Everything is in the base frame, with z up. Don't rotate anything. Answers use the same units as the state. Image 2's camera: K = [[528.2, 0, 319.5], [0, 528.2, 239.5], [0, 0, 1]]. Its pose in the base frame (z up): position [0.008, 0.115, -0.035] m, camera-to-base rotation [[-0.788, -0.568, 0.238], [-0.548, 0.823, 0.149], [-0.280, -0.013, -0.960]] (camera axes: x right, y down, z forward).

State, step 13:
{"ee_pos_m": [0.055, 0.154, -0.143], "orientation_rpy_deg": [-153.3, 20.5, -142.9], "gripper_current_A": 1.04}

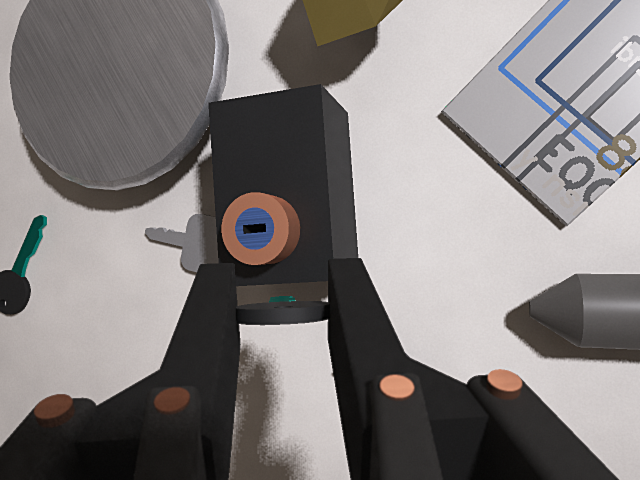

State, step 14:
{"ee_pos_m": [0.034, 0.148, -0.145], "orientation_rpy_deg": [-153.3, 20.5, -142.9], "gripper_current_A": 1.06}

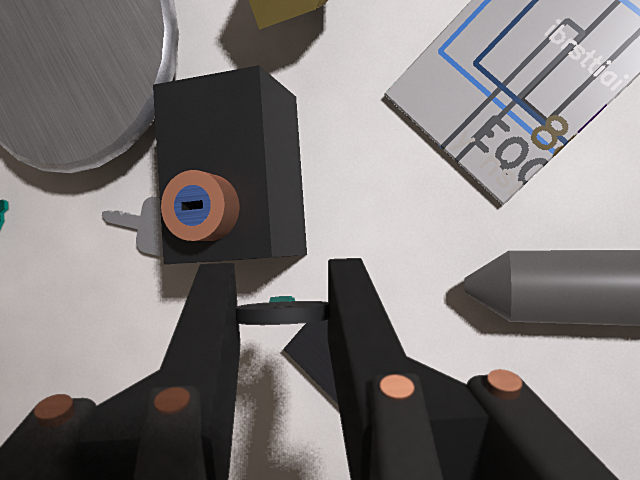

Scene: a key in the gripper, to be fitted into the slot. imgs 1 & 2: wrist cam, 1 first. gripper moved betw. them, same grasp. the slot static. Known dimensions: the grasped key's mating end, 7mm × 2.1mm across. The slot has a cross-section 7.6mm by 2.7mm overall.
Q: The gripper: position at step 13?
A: [0.055, 0.154, -0.143]
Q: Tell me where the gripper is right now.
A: [0.034, 0.148, -0.145]
